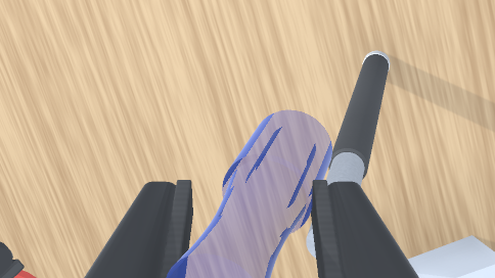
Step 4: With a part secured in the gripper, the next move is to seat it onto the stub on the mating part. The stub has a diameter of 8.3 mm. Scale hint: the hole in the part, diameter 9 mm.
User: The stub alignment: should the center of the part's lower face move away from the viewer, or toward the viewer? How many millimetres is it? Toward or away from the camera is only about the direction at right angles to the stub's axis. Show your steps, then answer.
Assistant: Leading end at [292, 147], stub at [326, 243]
Gap along the axis ≈ 0.6 mm
Pushed straight on, it lands at [293, 145]
Its miss has a component of 79.5 px toward the viewer
Scale that way ≈ 4.58 px/mm
Offset = 79.5 / 4.58 = 17.4 mm
Answer: away, 17.4 mm
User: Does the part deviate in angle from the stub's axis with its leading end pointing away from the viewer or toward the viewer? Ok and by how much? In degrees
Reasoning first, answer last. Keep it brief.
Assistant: Leading end at [292, 147]
30 mm back along its center line: [250, 226]
If it were straight, that would be at [256, 218]
The difference has a component of 9.3 px away from the viewer
At about 5.76 px/mm, that's 9.3 / 5.76 = 1.6 mm
Its tail end leans asin(1.6 / 30) = 3° that way, so its leading end points toward the viewer
Answer: toward, 3 deg
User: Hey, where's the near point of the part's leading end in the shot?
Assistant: [304, 112]
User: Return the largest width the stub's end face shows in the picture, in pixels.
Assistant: 42 px
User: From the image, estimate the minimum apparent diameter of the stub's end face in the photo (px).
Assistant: 36 px
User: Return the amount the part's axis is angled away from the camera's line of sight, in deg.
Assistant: 27 deg
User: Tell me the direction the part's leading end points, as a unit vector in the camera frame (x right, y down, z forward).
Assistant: [0.26, -0.37, 0.89]
